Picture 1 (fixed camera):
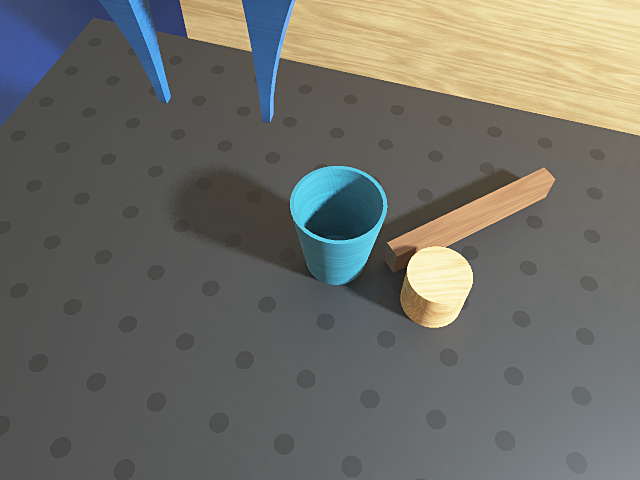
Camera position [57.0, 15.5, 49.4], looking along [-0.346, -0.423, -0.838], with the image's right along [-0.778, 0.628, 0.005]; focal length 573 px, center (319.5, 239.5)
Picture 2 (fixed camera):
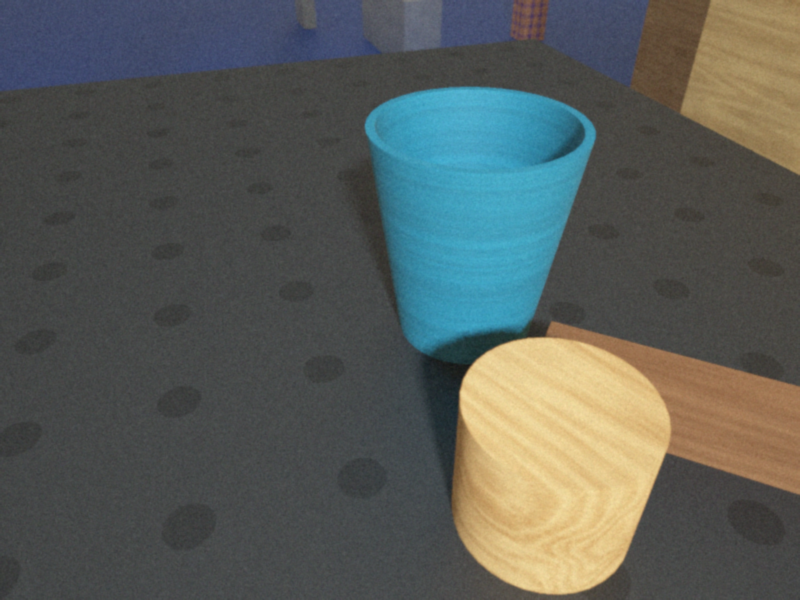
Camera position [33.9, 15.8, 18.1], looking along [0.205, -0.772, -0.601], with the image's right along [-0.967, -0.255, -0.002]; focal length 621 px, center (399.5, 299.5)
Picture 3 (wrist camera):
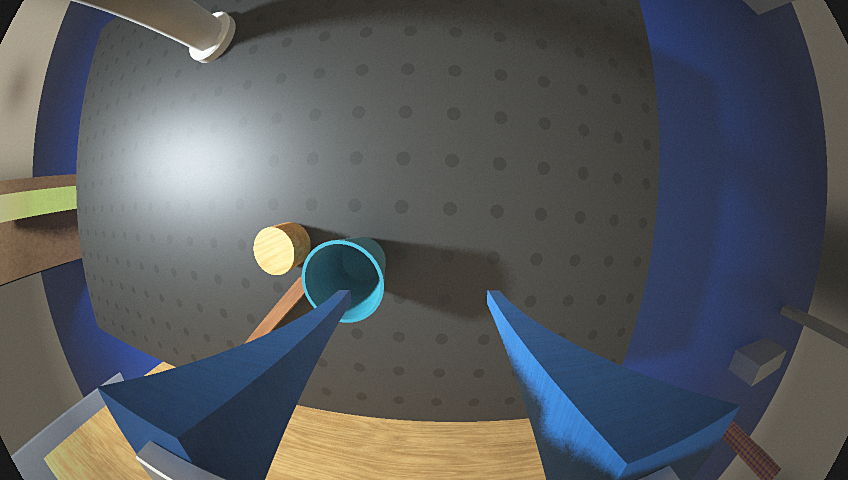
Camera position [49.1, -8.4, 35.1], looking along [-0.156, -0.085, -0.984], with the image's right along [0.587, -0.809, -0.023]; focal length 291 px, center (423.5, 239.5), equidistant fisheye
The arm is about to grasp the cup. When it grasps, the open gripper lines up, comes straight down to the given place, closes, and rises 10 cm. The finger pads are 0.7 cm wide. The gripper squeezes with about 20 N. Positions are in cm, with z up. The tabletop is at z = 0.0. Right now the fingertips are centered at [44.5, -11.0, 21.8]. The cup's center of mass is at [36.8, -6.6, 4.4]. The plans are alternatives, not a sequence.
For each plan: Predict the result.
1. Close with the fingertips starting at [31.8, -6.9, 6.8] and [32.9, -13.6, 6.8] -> The fingers miss it, and close on air.
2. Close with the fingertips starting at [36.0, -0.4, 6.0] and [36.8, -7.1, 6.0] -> It's held firmly, and lifts cleanly.
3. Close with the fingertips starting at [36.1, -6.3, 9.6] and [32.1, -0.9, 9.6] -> The fingers miss it, and close on air.
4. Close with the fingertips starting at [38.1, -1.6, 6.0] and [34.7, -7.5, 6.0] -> It's held firmly, and lifts cleanly.
